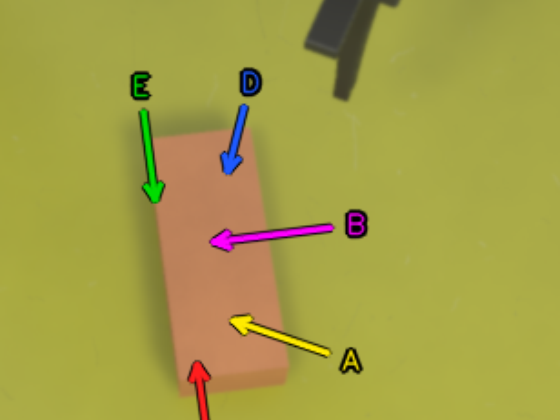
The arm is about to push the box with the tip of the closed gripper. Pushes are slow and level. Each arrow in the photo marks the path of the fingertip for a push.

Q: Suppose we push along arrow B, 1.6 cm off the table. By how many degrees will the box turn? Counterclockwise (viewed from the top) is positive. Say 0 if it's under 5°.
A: 15
